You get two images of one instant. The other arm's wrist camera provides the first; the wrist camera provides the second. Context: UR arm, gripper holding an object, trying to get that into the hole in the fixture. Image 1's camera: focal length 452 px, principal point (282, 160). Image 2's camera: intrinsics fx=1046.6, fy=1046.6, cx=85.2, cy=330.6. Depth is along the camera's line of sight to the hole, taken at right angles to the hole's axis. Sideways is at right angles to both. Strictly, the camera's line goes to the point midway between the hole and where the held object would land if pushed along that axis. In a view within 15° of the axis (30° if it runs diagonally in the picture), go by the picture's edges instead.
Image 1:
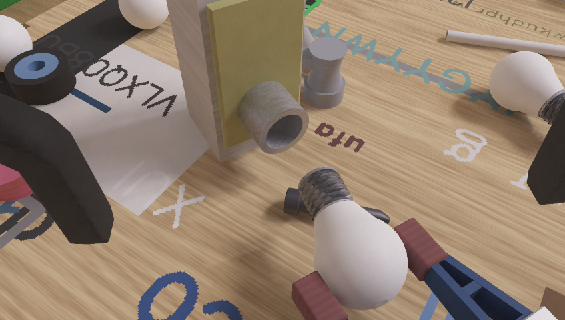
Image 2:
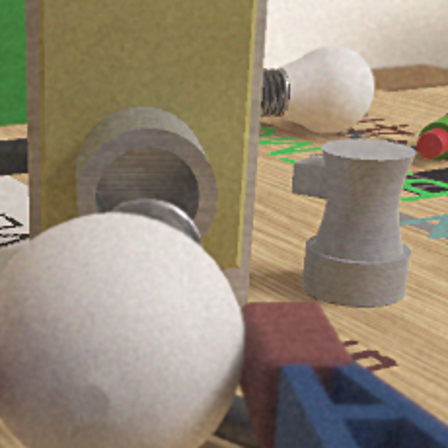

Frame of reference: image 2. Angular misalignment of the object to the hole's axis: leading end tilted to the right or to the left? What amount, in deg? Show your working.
Leading end at (147, 251)
50 mm back along its center line: (91, 397)
If it were straight, that would be at (182, 403)
The difference has a component of 87.2 px to the left
At about 9.6 px/mm, that's 87.2 / 9.6 = 9.1 mm
Its back end leans asin(9.1 / 50) = 10° that way, so its leading end points to the right
So: 10° right
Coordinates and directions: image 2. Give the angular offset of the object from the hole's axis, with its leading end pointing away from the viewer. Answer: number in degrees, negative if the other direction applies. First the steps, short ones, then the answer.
Leading end at (147, 251)
50 mm back along its center line: (91, 397)
If it were straight, that would be at (182, 403)
The difference has a component of 22.7 px toward the viewer
At about 8.61 px/mm, that's 22.7 / 8.61 = 2.6 mm
Its back end leans asin(2.6 / 50) = 3° that way, so its leading end points away from the viewer
So: +3
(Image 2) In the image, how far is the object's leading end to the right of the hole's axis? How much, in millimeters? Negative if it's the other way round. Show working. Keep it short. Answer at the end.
Leading end at (147, 251), hole at (147, 198)
Gap along the axis ≈ 27.8 mm
Pushed straight in, it lands at (136, 200)
Its miss has a component of 11.1 px to the left
Scale that way ≈ 5.82 px/mm
Offset = 11.1 / 5.82 = 1.9 mm
So: -1.9
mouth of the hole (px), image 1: (284, 131)
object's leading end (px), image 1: (317, 180)
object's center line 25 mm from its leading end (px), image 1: (345, 234)
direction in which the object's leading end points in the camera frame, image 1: [-0.34, -0.72, 0.61]
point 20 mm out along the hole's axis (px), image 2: (156, 233)
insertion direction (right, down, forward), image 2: [-0.02, -0.39, 0.92]
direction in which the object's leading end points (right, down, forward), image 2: [0.17, -0.38, 0.91]
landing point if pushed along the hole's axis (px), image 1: (280, 134)
